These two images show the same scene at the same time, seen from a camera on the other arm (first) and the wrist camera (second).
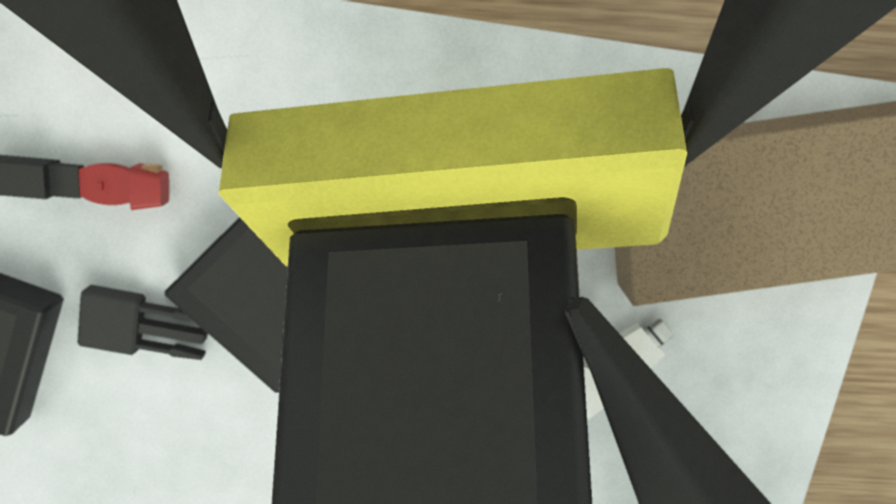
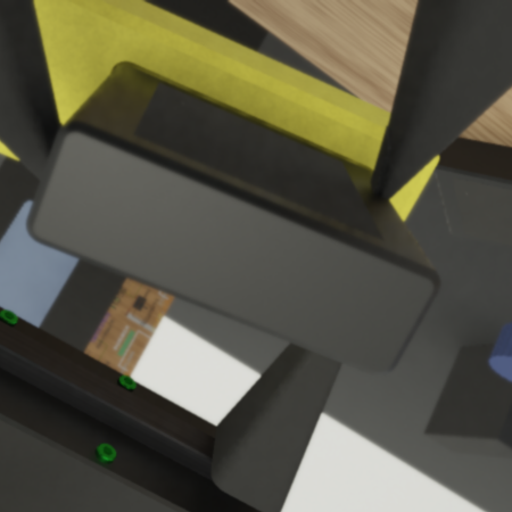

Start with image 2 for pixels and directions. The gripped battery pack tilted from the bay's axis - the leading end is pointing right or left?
Left
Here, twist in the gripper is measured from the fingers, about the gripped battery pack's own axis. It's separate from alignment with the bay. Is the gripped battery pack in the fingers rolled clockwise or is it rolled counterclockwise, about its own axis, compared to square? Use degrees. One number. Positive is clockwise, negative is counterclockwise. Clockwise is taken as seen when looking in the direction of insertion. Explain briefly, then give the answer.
Across its leading end, its midline runs from (107, 105) to (353, 210)
Square in the fingers, that would run from (99, 157) to (366, 160)
So it's rolled about 23° clockwise
Answer: 23
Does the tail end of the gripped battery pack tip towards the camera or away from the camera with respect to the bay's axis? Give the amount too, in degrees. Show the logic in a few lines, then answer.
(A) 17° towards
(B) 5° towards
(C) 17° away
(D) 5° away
If it were straight, the gripped battery pack would be seen about 18° from end-on
It's seen about 13° from end-on
Its tail end leans 18 - 13 = 5° towards the camera, so its leading end points away from the camera
Answer: B
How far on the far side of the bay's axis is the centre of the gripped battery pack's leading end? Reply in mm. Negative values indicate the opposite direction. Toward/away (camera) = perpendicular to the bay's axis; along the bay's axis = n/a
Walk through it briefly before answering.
Image 2: leading end at (233, 159), bay at (233, 158)
Image 1: leading end at (434, 235), bay at (434, 229)
Let g be the gap along the axis, d the offset away from image 2's camera, and s the offset to the right in image 2
s ≈ 0.0 mm
In image 2 it looks 0.2 mm out along the axis: 0.31 g + 0.95 d = 0.2
In image 1 it looks 1.1 mm out along the axis: 0.9 g - 0.39 d + 0.19 s = 1.1
Solving: g = 1.2 mm, d = -0.2 mm
Answer: -0.2
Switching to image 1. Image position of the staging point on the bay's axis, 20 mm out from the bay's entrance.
(434, 331)
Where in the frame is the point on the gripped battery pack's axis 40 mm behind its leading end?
(433, 457)
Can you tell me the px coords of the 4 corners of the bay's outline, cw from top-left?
(282, 219), (576, 195), (577, 238), (314, 258)
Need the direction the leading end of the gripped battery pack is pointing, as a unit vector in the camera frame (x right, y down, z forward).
[0.00, -0.95, 0.32]
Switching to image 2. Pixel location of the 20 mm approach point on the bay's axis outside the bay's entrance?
(227, 195)
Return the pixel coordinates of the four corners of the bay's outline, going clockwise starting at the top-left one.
(116, 55), (382, 172), (339, 251), (84, 143)
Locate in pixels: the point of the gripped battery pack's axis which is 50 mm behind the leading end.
(236, 248)
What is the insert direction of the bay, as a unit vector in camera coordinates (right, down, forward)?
[0.05, -0.44, 0.89]
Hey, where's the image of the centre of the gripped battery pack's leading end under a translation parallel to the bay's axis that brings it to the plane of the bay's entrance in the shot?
(233, 157)
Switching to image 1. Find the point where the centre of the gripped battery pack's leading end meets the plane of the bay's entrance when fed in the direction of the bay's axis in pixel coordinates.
(434, 229)
